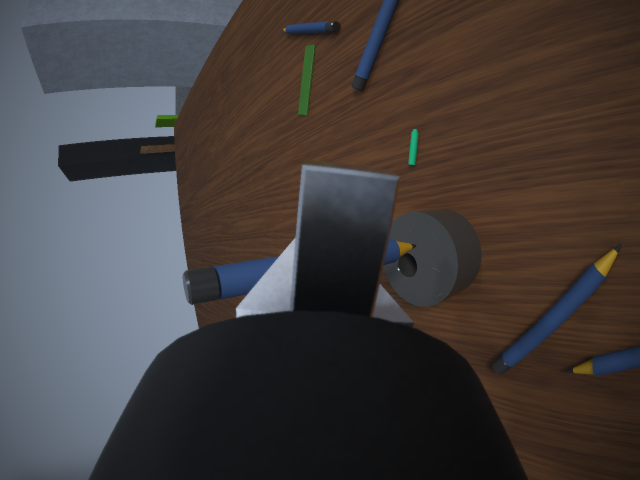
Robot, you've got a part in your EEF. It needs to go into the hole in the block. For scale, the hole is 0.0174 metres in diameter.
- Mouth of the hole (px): [406, 265]
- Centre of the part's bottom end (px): [415, 245]
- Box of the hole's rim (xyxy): [397, 253, 416, 277]
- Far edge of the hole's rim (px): [398, 267]
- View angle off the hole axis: 41°
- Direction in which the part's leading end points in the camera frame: [0.84, -0.12, 0.54]
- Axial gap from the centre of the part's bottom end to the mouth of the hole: 31.7 mm
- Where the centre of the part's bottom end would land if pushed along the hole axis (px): [445, 238]
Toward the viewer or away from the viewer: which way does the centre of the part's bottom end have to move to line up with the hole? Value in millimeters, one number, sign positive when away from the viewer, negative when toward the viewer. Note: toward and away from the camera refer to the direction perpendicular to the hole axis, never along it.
38.1
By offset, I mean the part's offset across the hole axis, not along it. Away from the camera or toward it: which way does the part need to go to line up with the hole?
away
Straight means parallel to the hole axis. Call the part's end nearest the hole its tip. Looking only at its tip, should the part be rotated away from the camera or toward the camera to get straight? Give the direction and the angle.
Away from the camera, 2°
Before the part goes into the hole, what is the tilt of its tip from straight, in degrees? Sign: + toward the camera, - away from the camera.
+2°
